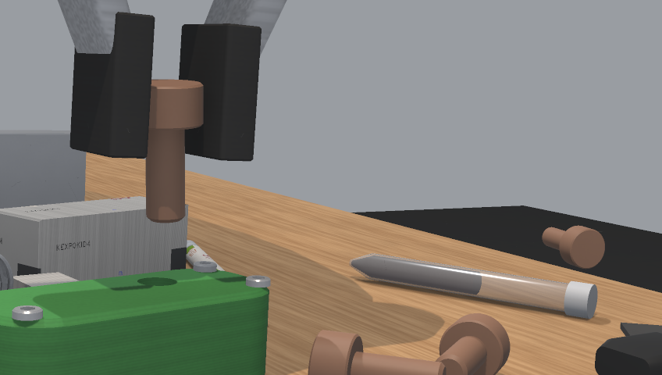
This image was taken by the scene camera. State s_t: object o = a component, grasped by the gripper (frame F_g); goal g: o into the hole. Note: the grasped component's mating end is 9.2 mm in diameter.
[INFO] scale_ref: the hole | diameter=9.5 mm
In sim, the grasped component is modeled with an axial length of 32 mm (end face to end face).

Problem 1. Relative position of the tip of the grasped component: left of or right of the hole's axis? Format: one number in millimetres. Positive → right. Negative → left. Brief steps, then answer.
Bottom at (165, 219), hole at (157, 281)
Gap along the axis ≈ 14.8 mm
Pushed straight in, it lands at (163, 281)
Its miss has a component of 6.0 px right
Scale that way ≈ 4.24 px/mm
Offset = 6.0 / 4.24 = 1.4 mm
So: 1.4
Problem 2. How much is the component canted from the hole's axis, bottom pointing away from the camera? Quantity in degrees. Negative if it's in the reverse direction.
4
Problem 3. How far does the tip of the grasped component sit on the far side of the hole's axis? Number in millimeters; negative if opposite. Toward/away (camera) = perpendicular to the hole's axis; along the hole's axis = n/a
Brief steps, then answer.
Bottom at (165, 219), hole at (157, 281)
Gap along the axis ≈ 14.8 mm
Pushed straight in, it lands at (163, 281)
Its miss has a component of 0.7 px away from the camera
Scale that way ≈ 0.87 px/mm
Offset = 0.7 / 0.87 = 0.8 mm
So: 0.8
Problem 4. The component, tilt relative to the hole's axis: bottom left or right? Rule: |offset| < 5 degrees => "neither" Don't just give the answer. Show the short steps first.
Bottom at (165, 219)
30 mm back along its center line: (164, 93)
If it were straight, that would be at (170, 92)
The difference has a component of 6.0 px left
At about 4.34 px/mm, that's 6.0 / 4.34 = 1.4 mm
Its tail end leans asin(1.4 / 30) = 3° that way, so its bottom points right
So: neither
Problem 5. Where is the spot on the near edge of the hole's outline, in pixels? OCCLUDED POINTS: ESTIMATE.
(157, 285)
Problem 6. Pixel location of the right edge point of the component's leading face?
(181, 219)
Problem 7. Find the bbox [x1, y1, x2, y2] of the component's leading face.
[150, 216, 181, 223]
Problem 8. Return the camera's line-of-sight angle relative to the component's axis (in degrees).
77 degrees
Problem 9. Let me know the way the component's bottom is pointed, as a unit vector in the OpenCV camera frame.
[-0.02, 0.98, 0.19]
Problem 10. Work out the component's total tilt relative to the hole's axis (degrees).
5 degrees
